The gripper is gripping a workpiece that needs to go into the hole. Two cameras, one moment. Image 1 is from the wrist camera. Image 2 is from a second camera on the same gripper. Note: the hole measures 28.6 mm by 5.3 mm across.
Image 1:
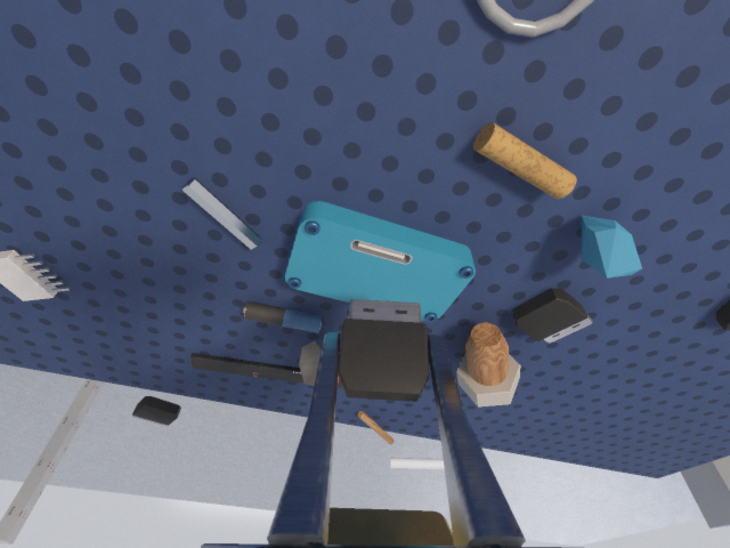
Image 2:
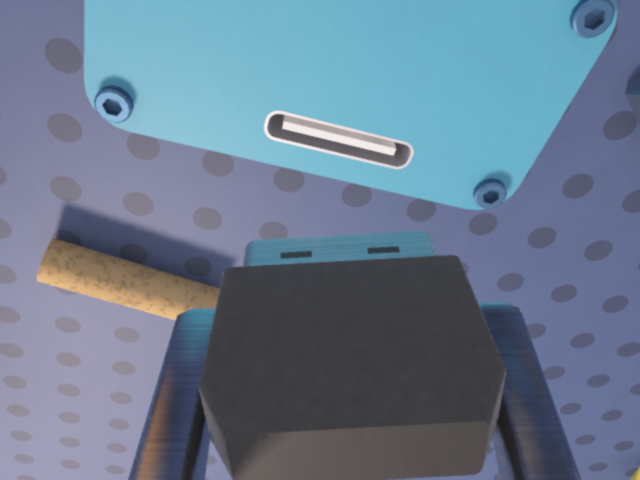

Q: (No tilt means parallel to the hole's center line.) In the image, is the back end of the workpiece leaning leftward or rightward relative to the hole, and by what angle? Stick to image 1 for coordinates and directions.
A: Leftward, 2°

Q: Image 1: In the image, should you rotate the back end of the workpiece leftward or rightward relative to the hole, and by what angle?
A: Rightward, 2°

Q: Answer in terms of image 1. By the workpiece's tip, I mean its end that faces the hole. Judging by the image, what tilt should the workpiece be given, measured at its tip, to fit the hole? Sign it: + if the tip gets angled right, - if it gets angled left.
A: -2°

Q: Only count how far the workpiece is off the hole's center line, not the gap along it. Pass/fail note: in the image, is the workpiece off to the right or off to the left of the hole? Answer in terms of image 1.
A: Off to the right

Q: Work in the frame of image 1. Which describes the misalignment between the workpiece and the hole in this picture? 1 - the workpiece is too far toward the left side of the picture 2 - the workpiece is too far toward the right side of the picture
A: 2

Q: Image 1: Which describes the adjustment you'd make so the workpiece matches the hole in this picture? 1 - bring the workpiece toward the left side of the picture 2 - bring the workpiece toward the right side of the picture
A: 1

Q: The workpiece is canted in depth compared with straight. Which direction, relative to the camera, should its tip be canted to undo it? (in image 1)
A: Away from the camera

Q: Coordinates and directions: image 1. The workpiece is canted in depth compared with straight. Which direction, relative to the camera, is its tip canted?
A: Toward the camera

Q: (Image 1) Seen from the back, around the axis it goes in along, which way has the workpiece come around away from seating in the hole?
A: Counterclockwise

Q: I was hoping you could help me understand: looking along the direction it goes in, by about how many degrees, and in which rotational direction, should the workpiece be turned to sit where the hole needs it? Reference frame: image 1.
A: 18° clockwise
